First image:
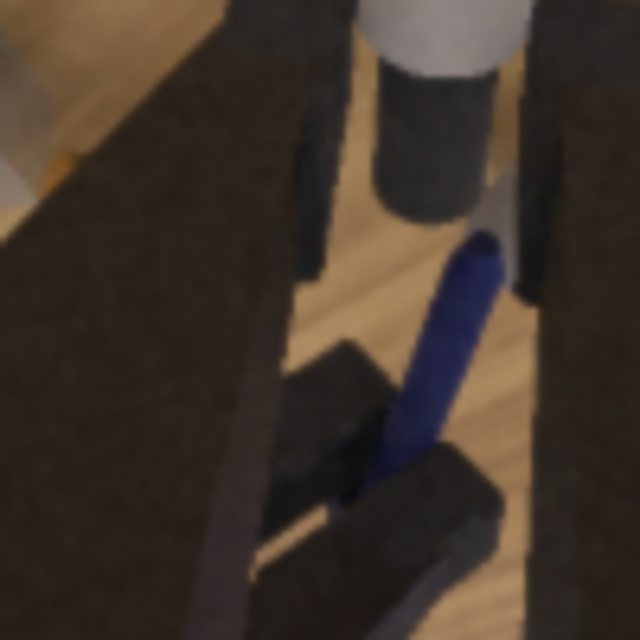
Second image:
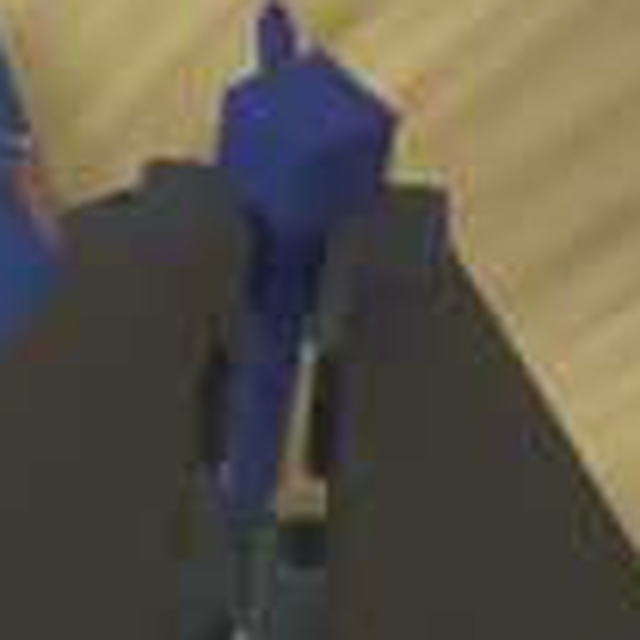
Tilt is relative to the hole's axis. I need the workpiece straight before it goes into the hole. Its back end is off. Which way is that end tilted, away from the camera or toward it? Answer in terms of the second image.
Toward the camera.
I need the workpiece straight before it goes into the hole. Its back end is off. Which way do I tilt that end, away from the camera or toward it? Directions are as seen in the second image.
Away from the camera.
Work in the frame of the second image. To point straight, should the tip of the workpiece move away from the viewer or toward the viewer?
toward
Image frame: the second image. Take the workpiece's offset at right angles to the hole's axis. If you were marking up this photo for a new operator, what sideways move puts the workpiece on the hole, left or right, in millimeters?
Right, 4.9 mm
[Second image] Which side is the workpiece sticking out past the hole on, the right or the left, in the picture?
left
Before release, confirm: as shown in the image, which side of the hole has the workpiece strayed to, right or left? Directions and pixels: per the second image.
Left
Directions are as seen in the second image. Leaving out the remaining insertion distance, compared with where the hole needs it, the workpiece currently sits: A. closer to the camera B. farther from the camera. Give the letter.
B
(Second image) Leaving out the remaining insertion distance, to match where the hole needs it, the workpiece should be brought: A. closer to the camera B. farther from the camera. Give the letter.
A
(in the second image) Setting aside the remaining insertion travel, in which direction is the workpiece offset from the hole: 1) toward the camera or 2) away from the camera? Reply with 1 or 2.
2
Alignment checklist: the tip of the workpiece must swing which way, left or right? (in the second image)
right
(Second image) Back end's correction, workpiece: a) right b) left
b
